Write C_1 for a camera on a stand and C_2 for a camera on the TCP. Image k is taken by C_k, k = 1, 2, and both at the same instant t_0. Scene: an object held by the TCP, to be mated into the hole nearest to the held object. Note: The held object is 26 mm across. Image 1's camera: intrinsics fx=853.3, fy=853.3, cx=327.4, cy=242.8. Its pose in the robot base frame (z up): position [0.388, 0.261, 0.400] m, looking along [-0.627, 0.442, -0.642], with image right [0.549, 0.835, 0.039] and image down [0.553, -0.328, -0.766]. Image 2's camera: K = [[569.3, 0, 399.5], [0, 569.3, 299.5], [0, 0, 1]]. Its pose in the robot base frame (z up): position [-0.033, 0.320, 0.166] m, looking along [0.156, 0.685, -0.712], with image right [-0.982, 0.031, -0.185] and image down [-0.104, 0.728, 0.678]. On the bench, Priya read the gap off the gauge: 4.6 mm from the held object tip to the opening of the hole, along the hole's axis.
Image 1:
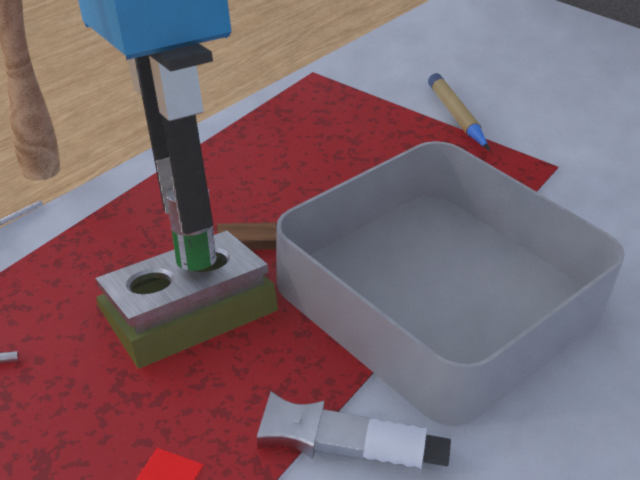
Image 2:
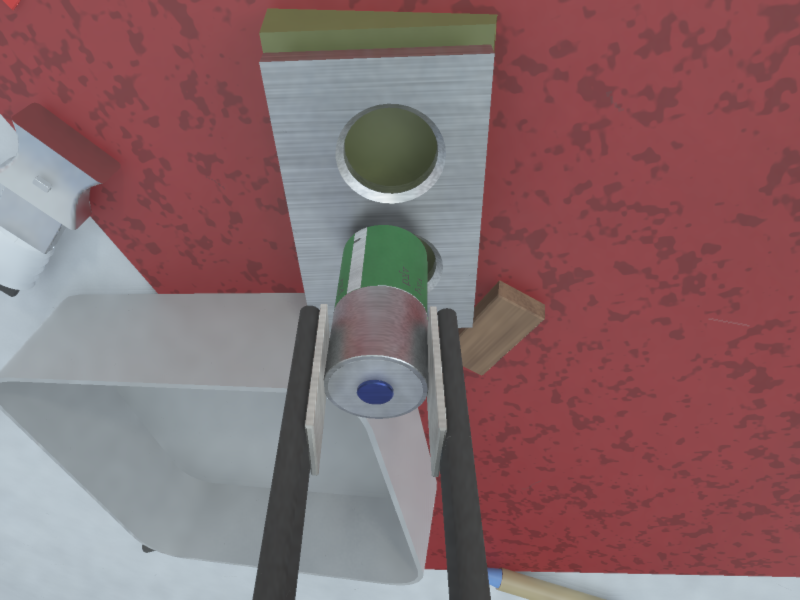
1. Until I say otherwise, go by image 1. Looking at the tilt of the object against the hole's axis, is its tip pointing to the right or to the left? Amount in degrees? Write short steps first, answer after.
Tip at (196, 259)
10 mm back along its center line: (194, 246)
If it were straight, that would be at (194, 246)
The difference has a component of 0.6 px to the right
At about 1.58 px/mm, that's 0.6 / 1.58 = 0.4 mm
Its rear end leans asin(0.4 / 10) = 2° that way, so its tip points to the left
So: left, 2 degrees
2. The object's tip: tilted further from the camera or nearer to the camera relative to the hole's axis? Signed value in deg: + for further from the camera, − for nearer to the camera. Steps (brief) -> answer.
If it were straight, the object would be seen about 60° from end-on
It's seen about 58° from end-on
Its rear end leans 60 - 58 = 2° nearer to the camera, so its tip points further from the camera
So: 2
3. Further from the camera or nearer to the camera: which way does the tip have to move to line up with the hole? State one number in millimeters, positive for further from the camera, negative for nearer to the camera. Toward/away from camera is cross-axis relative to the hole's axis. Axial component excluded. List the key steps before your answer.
Image 1: tip at (196, 259), hole at (206, 259)
Image 2: tip at (385, 257), hole at (396, 269)
Let g be the gap along the axis, d the offset away from image 1's camera, and s the offset to the right in image 1
s ≈ -6.8 mm
In image 1 it looks 0.9 mm out along the axis: 0.86 g + 0.51 d = 0.9
In image 2 it looks -3.4 mm across the axis (right is positive): 0.94 d - 0.33 s = -3.4
Solving: g = 4.6 mm, d = -6.0 mm
So: 6.0
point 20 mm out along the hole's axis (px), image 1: (202, 233)
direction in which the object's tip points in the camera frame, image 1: [0.03, 0.85, 0.53]
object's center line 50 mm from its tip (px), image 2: (375, 390)
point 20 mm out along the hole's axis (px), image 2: (396, 312)
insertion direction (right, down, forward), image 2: [-0.01, -0.69, 0.73]
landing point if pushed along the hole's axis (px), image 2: (385, 248)
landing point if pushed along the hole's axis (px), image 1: (197, 265)
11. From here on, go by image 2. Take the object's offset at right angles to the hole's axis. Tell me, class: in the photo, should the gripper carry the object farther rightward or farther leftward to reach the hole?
It should carry it farther rightward.
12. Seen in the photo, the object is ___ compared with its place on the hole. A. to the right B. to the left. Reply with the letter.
B
